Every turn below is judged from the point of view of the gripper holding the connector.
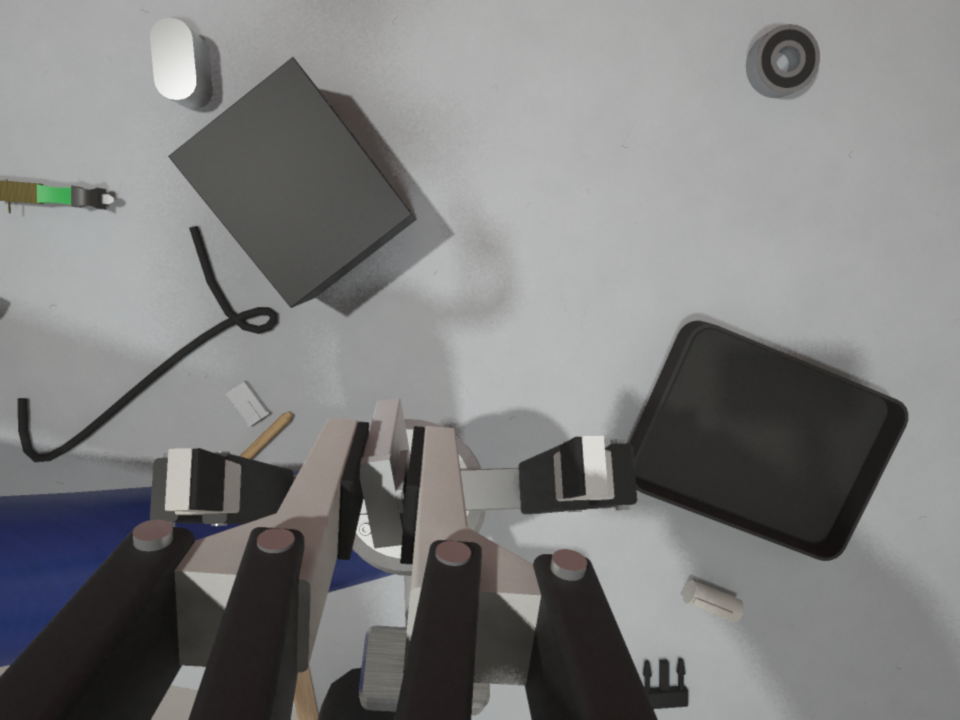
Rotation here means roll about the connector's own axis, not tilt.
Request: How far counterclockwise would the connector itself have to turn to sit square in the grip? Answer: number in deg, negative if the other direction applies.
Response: -13

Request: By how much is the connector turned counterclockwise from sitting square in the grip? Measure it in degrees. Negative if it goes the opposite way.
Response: +13
